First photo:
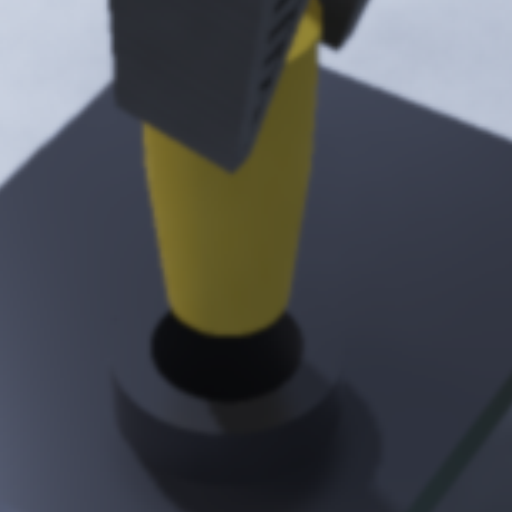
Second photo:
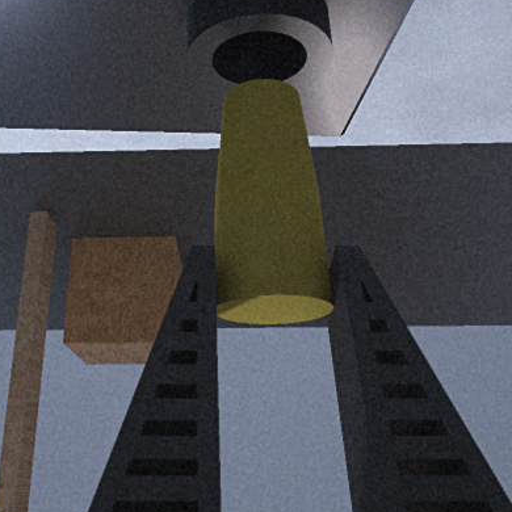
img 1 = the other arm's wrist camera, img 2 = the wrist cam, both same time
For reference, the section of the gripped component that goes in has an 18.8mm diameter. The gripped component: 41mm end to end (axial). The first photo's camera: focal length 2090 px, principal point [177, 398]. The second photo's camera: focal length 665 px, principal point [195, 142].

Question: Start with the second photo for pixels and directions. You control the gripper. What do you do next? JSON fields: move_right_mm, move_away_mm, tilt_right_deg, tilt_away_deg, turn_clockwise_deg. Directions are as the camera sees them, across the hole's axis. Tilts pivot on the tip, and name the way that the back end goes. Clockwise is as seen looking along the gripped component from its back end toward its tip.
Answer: {"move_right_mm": 0.0, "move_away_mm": 0.2, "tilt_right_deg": 0, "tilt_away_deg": 0, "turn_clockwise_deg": 0}
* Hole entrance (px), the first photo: [227, 345]
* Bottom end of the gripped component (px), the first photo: [228, 291]
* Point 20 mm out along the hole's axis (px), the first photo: [226, 227]
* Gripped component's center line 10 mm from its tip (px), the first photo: [228, 231]
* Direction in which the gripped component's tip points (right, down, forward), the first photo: [0.02, 0.68, 0.74]
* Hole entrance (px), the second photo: [259, 60]
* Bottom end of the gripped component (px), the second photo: [261, 99]
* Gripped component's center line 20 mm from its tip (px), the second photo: [266, 193]
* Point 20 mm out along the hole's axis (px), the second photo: [263, 147]
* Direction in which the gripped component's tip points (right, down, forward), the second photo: [0.00, -0.88, 0.47]
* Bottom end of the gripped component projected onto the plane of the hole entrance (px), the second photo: [259, 59]
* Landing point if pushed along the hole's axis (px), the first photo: [228, 346]
